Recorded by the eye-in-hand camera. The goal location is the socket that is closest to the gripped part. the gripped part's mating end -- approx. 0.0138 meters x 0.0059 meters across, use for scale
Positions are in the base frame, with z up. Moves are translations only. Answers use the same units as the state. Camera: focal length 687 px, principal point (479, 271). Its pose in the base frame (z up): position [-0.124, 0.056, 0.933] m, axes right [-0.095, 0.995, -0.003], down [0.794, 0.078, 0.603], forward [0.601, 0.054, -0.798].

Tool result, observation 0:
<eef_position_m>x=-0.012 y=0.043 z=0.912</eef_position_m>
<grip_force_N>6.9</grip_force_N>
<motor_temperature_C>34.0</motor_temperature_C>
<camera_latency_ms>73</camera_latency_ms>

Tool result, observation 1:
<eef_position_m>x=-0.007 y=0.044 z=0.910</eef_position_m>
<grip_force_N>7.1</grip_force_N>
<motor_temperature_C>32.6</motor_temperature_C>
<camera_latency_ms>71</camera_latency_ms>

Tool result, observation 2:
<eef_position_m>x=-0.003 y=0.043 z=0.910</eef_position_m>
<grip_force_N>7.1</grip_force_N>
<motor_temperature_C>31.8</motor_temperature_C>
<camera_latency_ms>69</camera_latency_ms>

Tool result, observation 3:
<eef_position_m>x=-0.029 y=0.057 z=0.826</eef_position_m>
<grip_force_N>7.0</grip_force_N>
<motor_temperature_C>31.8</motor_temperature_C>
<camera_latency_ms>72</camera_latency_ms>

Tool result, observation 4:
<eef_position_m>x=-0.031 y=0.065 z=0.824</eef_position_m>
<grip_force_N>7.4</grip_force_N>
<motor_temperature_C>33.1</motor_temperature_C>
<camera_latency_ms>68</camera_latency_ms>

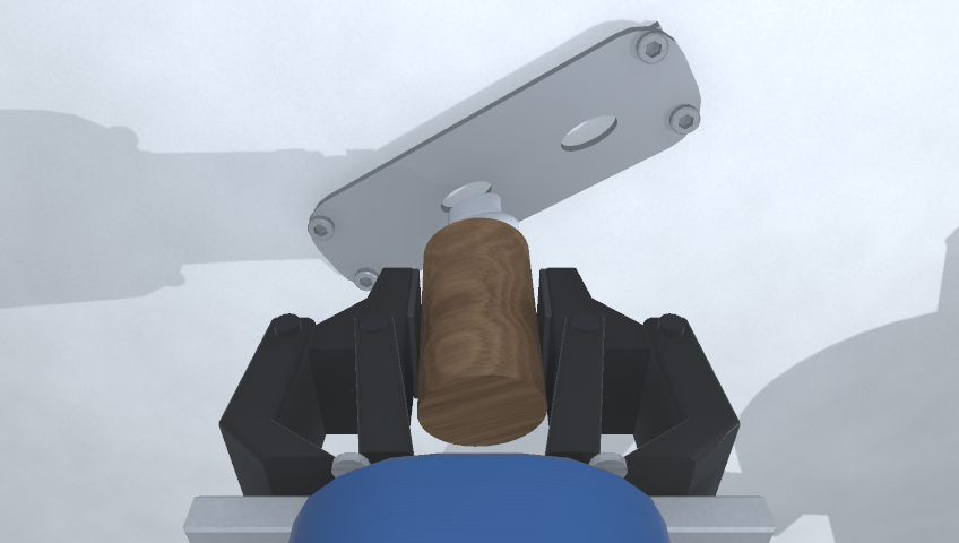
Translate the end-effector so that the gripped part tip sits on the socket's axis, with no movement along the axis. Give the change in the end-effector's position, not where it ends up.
x=0.000 y=-0.002 z=0.000
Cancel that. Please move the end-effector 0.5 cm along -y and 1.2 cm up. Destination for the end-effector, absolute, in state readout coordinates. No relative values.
x=-0.031 y=0.060 z=0.836
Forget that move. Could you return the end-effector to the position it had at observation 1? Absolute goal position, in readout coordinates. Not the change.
x=-0.007 y=0.044 z=0.910
